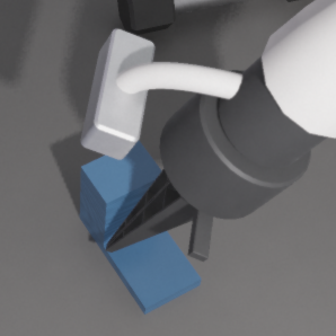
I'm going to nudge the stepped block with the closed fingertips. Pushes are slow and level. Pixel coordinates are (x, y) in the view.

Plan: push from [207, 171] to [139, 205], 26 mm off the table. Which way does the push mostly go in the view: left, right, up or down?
left

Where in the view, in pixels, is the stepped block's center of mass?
[126, 210]

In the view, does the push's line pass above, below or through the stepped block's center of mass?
Through it

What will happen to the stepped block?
It slides along with almost no turn.
